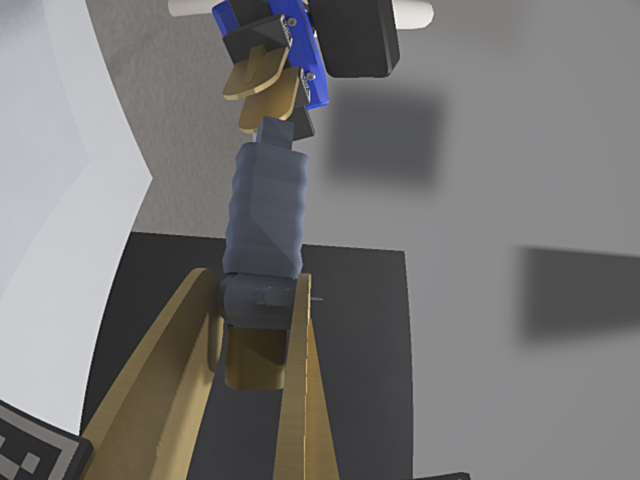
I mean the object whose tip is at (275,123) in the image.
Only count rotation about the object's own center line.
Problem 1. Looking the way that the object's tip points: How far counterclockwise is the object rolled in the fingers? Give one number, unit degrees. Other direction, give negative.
-25.5

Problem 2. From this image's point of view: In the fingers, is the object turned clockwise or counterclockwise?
Clockwise

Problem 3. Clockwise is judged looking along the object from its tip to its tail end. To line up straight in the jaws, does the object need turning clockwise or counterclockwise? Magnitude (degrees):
Clockwise, 25.5 degrees
